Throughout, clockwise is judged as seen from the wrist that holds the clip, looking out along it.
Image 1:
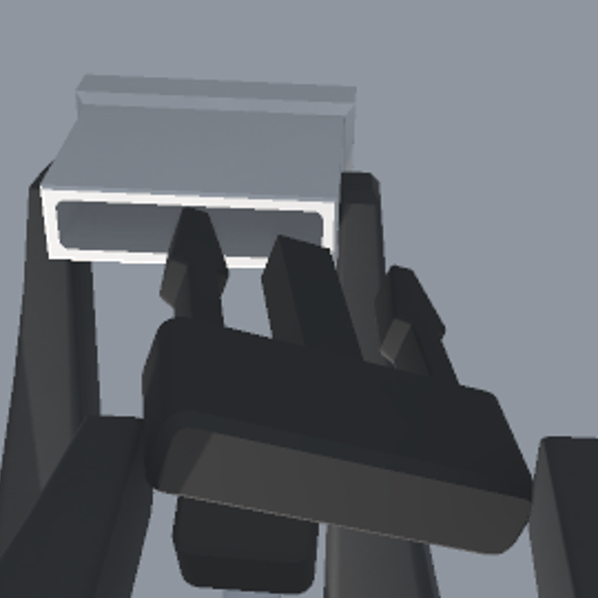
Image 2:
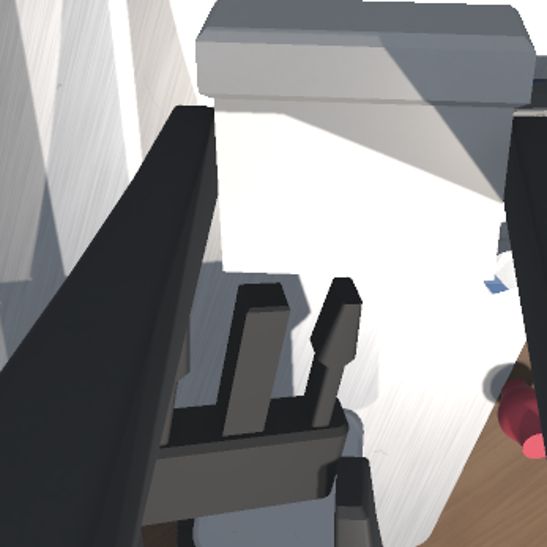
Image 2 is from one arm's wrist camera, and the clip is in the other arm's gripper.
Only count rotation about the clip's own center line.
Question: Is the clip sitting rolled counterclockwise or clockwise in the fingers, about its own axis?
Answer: clockwise
